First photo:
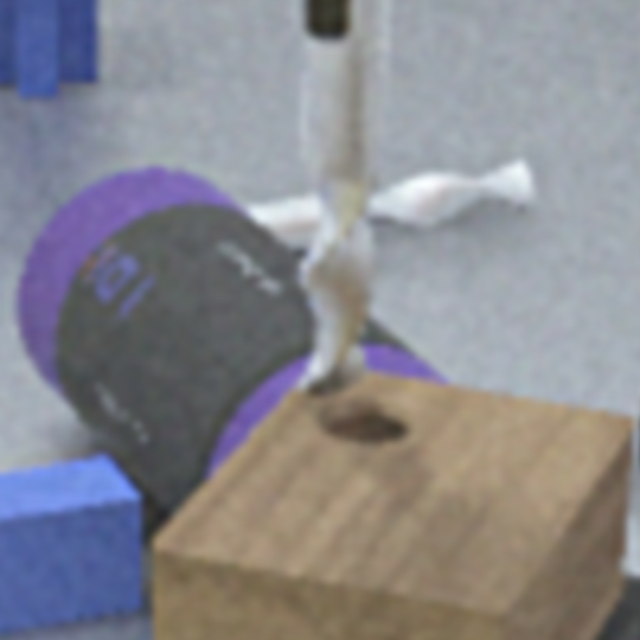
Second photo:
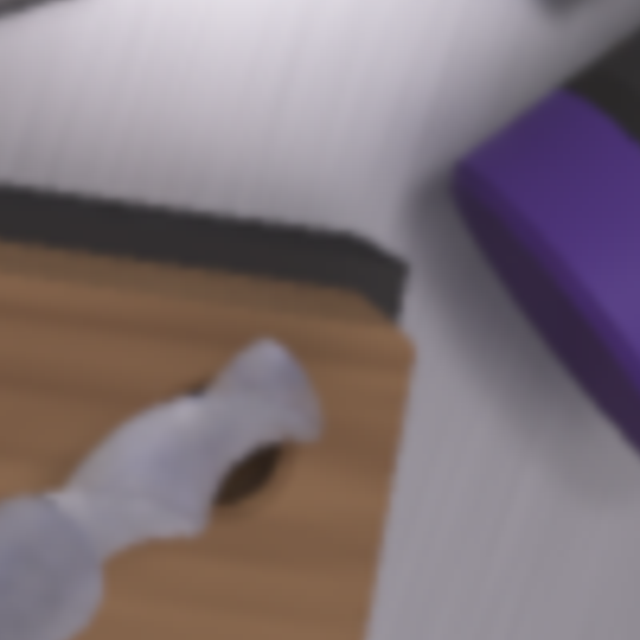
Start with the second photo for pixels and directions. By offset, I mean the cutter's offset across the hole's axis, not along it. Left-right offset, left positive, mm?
-7 mm

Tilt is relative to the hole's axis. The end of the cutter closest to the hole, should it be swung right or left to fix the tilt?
It should be swung left.

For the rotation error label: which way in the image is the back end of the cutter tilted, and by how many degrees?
Left, 28°

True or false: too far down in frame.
False

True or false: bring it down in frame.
True

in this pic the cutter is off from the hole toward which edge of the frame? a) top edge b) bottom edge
a

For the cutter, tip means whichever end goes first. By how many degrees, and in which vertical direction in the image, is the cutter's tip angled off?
6° up

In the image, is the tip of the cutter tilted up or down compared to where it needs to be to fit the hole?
up

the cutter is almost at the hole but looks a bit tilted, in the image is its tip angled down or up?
its tip is angled up.
